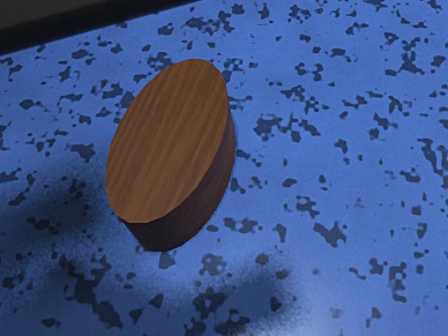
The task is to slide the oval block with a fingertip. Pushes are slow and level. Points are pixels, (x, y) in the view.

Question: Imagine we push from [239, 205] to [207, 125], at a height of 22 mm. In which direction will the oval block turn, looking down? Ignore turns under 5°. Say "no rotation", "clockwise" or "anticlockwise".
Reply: anticlockwise
